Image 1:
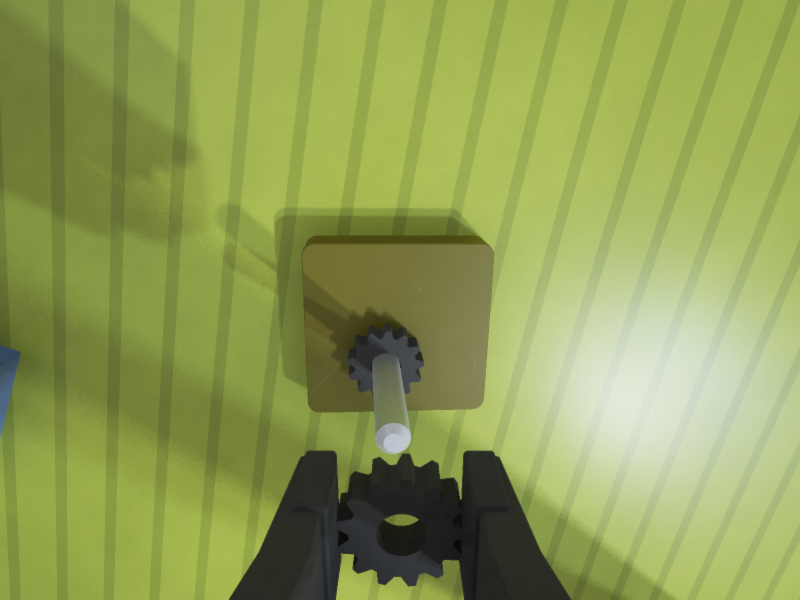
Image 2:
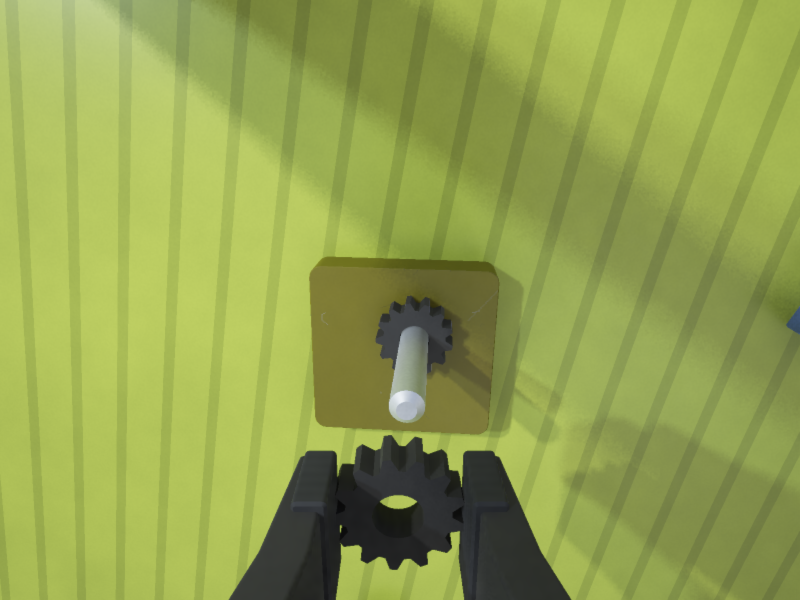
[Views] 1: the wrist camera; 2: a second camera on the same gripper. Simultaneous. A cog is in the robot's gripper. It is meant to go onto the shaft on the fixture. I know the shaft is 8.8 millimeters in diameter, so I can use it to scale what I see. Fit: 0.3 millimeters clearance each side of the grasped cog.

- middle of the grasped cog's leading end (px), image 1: (401, 506)
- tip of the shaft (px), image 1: (393, 442)
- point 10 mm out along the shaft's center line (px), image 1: (396, 468)
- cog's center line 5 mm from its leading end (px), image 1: (401, 524)
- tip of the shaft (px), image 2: (406, 410)
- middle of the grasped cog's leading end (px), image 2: (398, 488)
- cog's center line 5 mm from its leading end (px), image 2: (398, 506)
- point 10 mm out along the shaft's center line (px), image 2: (403, 434)
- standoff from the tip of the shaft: 25 mm
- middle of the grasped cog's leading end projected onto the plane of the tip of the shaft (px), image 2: (406, 419)
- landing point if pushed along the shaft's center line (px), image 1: (394, 434)
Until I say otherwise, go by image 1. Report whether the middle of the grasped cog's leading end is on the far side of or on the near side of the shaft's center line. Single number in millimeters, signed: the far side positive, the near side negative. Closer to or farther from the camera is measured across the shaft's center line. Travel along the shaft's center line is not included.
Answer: -2
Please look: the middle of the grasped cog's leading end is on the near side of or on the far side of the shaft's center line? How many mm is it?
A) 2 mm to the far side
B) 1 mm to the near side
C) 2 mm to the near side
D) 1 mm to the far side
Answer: C
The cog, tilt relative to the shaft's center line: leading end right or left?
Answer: right
